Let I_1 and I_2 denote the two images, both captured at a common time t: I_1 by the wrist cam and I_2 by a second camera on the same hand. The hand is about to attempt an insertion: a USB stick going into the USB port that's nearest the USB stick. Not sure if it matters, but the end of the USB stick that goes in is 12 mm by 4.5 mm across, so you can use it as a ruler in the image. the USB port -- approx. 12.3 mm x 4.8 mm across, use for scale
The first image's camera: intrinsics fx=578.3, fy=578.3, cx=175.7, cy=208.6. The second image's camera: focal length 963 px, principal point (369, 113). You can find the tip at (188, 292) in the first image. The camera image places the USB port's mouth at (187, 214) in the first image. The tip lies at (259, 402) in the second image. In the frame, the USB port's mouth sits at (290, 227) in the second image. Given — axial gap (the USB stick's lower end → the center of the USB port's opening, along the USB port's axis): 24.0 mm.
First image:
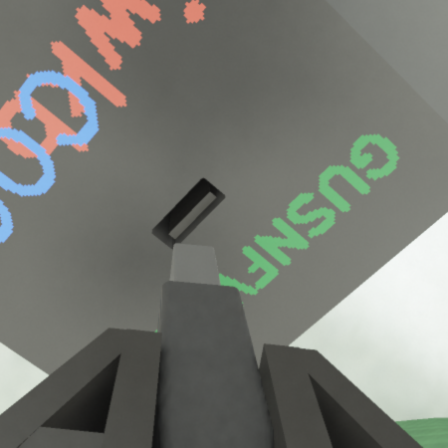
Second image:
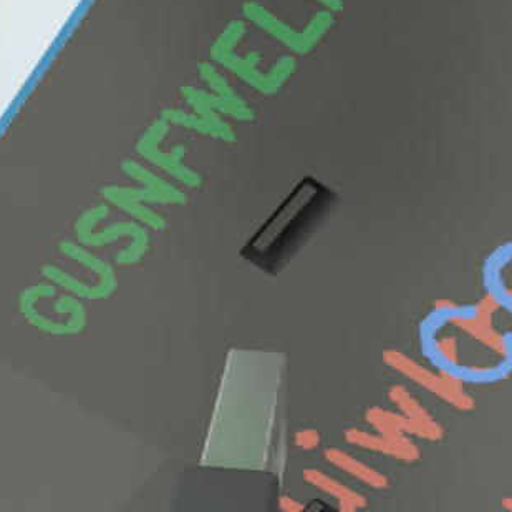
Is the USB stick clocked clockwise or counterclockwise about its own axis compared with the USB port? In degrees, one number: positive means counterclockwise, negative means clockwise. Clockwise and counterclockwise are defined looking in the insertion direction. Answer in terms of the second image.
35.1
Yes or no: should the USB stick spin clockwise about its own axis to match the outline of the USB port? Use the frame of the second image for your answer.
yes
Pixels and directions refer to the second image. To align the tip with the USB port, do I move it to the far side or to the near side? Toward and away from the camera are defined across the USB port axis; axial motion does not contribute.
near side
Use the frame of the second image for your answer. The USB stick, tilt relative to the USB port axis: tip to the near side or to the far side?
near side
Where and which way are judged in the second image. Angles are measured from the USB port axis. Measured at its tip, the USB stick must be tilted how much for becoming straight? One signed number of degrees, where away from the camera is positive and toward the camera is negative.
+4.8°
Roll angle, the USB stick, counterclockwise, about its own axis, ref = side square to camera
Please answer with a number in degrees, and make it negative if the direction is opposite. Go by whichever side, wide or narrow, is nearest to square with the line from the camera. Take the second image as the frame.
8.8
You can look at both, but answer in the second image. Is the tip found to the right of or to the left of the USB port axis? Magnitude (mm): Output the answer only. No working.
0.3 mm left
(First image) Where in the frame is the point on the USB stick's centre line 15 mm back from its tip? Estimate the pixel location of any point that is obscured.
(193, 371)
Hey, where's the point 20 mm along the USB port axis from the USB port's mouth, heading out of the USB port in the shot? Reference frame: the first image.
(184, 282)
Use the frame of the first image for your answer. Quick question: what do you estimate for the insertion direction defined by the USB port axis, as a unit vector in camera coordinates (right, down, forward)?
[0.04, -0.40, 0.91]
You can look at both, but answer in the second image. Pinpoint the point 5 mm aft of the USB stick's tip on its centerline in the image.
(248, 452)
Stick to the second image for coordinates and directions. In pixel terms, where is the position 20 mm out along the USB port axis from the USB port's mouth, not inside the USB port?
(269, 358)
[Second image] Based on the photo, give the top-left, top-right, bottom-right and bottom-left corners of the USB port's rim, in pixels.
(307, 174), (345, 199), (274, 277), (237, 253)
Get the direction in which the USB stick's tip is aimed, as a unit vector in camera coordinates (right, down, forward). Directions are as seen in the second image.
[0.06, -0.52, 0.85]
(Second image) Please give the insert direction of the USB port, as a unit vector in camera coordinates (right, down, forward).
[0.02, -0.45, 0.89]
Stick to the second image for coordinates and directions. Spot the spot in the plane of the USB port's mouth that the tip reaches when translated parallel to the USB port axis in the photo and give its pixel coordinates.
(286, 236)
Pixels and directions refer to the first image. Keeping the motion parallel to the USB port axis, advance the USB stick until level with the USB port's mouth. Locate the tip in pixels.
(191, 207)
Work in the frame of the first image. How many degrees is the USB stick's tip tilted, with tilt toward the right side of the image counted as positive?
-2.7°
